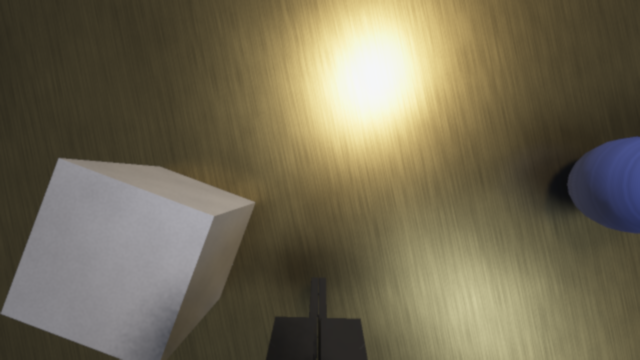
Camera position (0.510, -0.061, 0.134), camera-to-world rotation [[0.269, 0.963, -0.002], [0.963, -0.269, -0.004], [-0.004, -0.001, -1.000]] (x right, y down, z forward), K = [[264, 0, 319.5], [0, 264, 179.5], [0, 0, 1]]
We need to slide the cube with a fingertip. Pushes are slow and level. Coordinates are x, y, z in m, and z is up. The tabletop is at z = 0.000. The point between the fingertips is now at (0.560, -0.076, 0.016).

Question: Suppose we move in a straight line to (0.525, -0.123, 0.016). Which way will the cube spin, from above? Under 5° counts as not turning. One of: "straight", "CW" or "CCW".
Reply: straight
